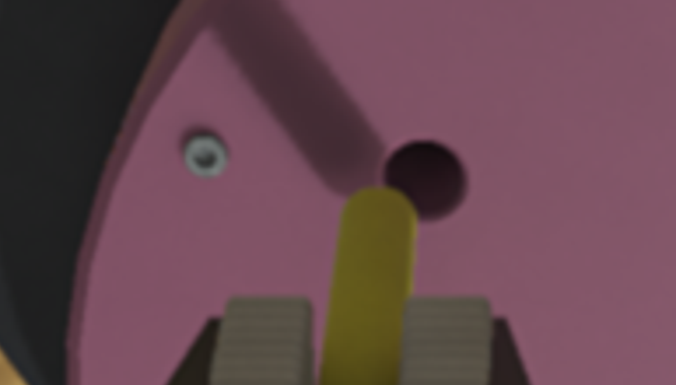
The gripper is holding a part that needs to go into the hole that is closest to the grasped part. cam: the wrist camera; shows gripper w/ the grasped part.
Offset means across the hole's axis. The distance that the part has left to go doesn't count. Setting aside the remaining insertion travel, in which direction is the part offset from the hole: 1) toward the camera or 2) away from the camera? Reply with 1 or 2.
2
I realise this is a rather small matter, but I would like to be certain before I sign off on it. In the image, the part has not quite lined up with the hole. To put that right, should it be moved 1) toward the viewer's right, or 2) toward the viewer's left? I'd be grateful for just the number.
1
